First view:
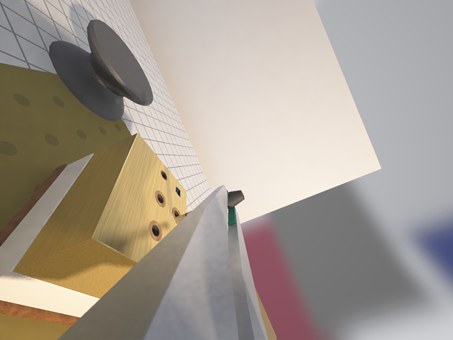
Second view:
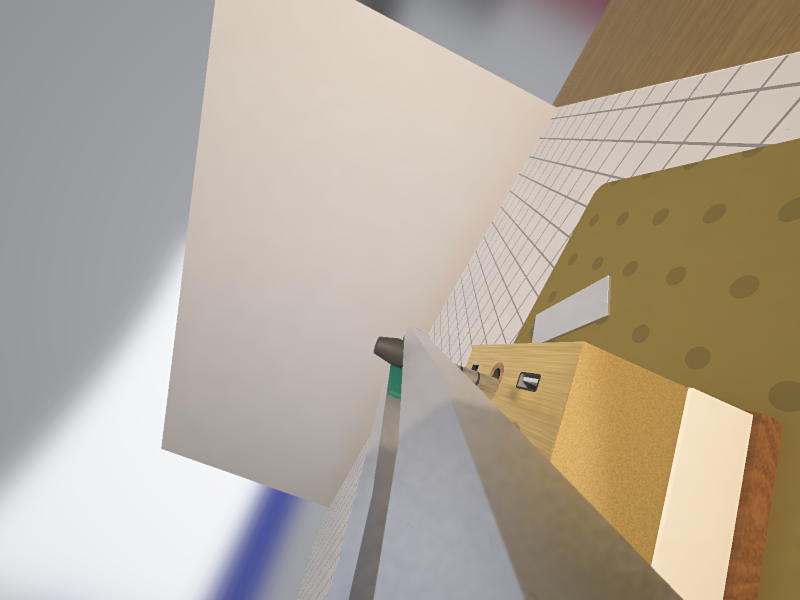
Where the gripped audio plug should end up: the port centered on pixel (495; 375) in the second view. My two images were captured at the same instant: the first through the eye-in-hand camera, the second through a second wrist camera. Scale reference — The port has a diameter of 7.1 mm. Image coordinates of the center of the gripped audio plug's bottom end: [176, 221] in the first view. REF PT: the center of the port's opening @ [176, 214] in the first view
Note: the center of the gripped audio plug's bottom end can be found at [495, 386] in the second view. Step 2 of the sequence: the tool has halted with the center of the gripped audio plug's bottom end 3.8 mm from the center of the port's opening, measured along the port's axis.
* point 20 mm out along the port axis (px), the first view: [199, 205]
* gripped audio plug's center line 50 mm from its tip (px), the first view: [240, 195]
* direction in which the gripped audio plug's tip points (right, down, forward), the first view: [-0.90, 0.40, 0.18]
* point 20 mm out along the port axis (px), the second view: [455, 358]
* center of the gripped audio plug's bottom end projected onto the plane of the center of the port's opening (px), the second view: [504, 390]
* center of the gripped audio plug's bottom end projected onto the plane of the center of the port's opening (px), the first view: [172, 223]
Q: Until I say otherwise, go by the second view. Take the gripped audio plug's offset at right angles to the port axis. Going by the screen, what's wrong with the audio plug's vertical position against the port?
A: It's low
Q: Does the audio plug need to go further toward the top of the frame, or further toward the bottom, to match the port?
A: Further toward the top
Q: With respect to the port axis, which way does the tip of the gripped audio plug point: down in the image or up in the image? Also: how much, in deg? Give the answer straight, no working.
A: up, 3 degrees
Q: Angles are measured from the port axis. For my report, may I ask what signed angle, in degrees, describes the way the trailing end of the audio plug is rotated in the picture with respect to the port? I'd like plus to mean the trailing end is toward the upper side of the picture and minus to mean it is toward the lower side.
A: -3°
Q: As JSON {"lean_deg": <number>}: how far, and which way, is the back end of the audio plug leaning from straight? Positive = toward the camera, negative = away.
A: {"lean_deg": 3}
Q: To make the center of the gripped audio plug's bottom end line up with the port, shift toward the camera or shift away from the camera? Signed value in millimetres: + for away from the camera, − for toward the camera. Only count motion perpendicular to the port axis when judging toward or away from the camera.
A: 11
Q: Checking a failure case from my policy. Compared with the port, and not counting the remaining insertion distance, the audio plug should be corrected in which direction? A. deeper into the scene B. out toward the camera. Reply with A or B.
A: A
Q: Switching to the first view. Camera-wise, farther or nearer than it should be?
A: Nearer
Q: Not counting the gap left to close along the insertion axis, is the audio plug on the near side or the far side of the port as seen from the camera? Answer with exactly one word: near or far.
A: near
